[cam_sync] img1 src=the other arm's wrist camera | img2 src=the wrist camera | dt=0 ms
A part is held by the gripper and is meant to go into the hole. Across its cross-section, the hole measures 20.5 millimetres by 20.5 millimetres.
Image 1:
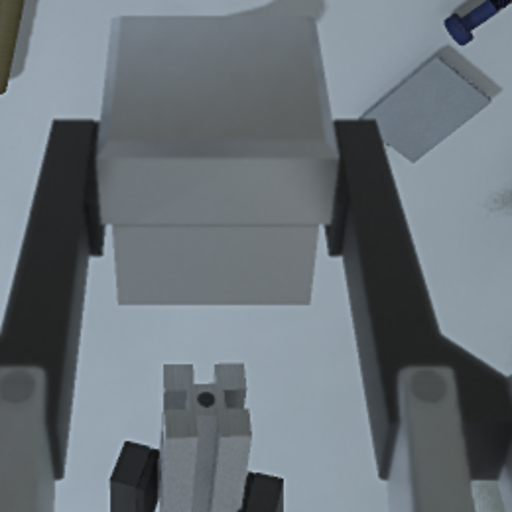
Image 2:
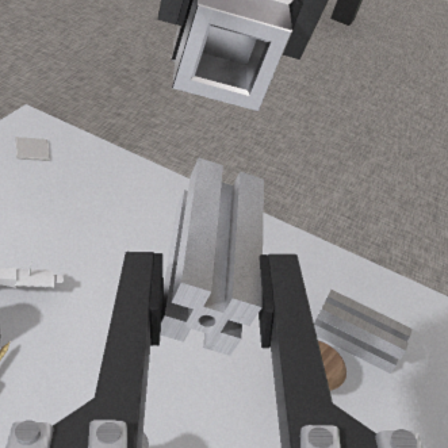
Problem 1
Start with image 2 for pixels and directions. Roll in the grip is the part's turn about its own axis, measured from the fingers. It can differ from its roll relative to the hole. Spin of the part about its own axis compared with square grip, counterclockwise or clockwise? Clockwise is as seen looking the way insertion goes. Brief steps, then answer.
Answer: Across its tip, its midline runs from (187, 183) to (250, 204)
Square in the fingers, that would run from (185, 191) to (253, 195)
So it's rolled about 19° clockwise
Answer: Clockwise
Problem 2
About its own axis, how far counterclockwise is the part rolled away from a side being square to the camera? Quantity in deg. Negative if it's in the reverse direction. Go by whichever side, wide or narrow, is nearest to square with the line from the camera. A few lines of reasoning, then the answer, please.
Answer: Across its tip, its midline runs from (187, 183) to (250, 204)
Square to the camera, that would run from (185, 190) to (253, 196)
So it's rolled about 17° clockwise
Answer: -17
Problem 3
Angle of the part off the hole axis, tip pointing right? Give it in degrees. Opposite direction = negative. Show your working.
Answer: Tip at (219, 193)
30 mm back along its center line: (212, 264)
If it were straight, that would be at (217, 266)
The difference has a component of 4.9 px left
At about 3.81 px/mm, that's 4.9 / 3.81 = 1.3 mm
Its tail end leans asin(1.3 / 30) = 2° that way, so its tip points right
Answer: 2
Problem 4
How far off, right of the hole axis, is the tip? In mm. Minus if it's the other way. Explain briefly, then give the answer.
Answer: Tip at (219, 193), hole at (229, 61)
Gap along the axis ≈ 65.9 mm
Pushed straight in, it lands at (221, 78)
Its miss has a component of 7.7 px left
Scale that way ≈ 2.77 px/mm
Offset = 7.7 / 2.77 = 2.8 mm
Answer: -2.8
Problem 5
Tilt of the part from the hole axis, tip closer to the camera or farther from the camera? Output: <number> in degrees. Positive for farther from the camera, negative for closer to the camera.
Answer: 1
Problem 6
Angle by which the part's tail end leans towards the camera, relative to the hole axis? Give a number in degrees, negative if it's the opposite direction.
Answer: 1
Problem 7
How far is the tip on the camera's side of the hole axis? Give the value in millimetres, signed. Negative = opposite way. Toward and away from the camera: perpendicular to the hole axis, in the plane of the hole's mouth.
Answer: -7.1
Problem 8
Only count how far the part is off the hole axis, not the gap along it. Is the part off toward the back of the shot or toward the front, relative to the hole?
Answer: Toward the back
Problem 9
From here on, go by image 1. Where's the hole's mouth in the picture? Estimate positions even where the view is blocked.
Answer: (212, 235)
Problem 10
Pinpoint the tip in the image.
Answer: (206, 399)
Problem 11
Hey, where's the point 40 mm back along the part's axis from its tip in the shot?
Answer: (197, 488)
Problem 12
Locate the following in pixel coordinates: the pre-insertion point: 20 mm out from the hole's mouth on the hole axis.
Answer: (211, 301)
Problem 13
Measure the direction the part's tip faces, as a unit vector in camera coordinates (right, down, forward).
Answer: [0.05, -0.78, -0.62]
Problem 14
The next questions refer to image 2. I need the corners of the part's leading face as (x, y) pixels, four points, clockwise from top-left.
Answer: (198, 157), (263, 179), (238, 227), (176, 207)
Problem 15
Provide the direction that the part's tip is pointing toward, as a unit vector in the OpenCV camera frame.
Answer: [0.11, -0.67, 0.74]
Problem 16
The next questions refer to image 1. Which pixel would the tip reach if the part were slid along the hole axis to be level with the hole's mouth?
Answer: (209, 206)
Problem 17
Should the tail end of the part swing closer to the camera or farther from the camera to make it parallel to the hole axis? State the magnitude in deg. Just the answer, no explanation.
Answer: Farther, 1°
